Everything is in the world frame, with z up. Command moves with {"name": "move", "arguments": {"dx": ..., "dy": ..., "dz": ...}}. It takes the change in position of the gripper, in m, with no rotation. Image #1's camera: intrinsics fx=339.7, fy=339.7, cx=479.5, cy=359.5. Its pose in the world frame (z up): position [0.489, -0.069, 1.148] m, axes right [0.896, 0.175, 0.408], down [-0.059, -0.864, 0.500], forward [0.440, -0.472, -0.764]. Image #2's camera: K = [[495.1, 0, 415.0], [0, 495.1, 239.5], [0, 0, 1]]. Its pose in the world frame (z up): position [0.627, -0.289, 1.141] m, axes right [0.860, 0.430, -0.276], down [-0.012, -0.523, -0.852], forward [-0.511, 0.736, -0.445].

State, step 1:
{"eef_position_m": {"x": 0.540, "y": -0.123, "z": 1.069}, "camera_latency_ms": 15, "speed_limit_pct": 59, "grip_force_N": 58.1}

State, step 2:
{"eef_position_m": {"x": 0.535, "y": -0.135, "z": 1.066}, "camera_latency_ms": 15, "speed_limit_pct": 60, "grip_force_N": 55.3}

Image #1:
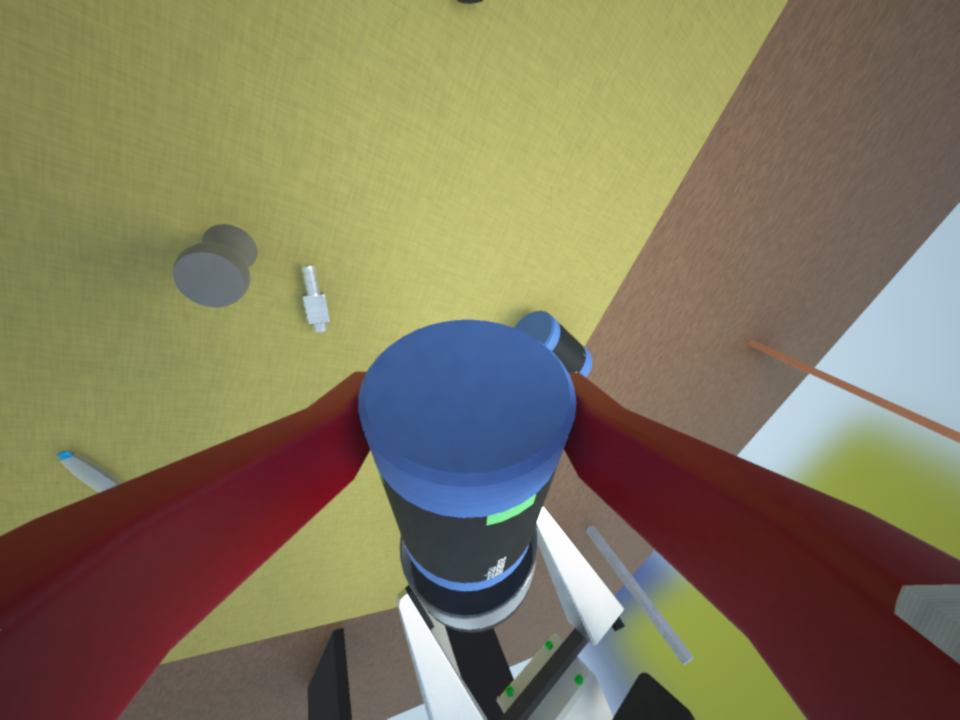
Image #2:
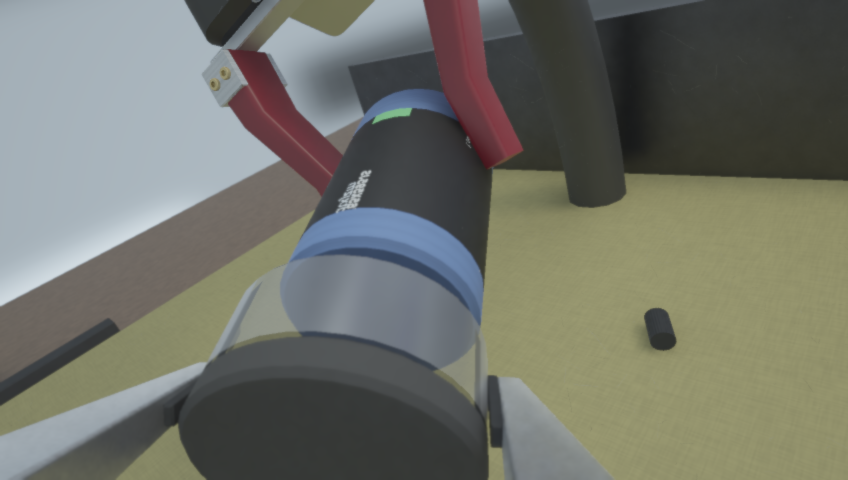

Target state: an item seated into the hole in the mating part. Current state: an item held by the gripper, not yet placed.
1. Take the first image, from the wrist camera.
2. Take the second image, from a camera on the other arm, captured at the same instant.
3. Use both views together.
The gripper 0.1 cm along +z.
{"name": "move", "arguments": {"dx": 0.000, "dy": 0.000, "dz": 0.001}}

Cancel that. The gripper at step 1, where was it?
{"x": 0.540, "y": -0.123, "z": 1.069}
